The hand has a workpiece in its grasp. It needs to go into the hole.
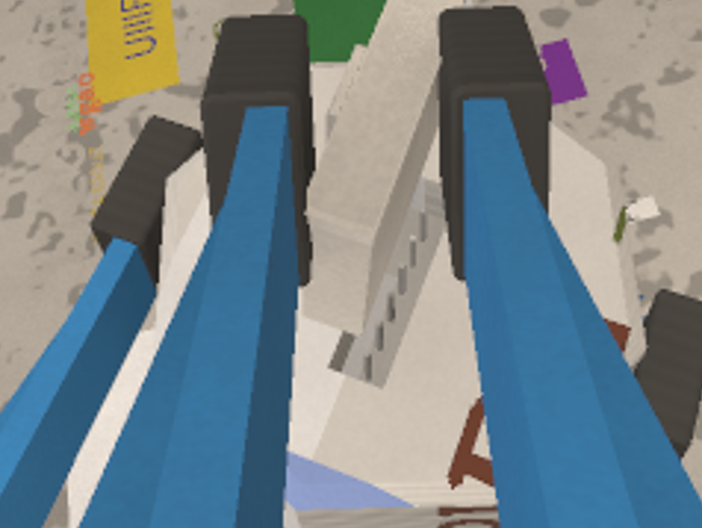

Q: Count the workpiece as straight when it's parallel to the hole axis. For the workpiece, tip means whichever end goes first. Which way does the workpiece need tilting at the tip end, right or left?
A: Right
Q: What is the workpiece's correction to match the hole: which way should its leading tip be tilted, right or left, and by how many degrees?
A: Right, 4 degrees
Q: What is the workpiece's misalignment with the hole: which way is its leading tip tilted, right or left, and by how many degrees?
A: Left, 4 degrees
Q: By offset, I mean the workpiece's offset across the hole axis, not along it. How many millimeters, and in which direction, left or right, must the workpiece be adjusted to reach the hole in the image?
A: 2.4 mm, right
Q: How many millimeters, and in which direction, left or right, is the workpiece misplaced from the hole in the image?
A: 2.4 mm, left
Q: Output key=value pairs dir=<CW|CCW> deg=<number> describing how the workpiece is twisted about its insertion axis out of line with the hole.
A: dir=CCW deg=2
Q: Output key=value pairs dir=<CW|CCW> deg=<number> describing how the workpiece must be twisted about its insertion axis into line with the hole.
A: dir=CW deg=2
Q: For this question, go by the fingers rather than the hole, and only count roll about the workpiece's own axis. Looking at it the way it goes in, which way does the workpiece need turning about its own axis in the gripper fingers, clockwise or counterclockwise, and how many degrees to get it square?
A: 21° counterclockwise
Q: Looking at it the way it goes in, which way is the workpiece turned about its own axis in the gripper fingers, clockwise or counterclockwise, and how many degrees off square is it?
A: 21° clockwise
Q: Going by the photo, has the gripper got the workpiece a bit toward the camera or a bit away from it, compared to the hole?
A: A bit toward the camera, 2.5 mm.
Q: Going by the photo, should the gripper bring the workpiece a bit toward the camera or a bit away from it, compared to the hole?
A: A bit away from the camera, 2.5 mm.
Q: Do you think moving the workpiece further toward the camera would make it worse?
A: Yes
